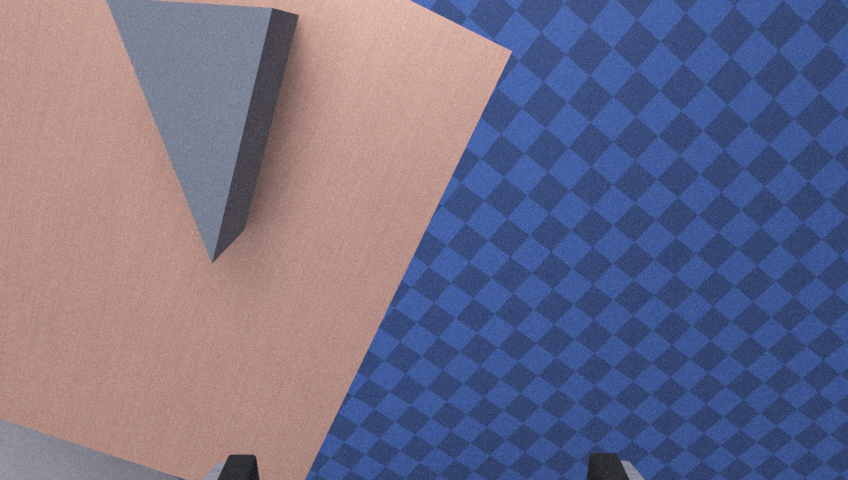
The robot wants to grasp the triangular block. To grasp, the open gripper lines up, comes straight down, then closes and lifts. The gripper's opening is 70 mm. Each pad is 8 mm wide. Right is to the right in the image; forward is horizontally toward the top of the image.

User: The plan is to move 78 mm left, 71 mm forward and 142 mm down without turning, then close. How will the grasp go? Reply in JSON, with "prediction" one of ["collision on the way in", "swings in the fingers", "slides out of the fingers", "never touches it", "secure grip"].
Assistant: {"prediction": "secure grip"}
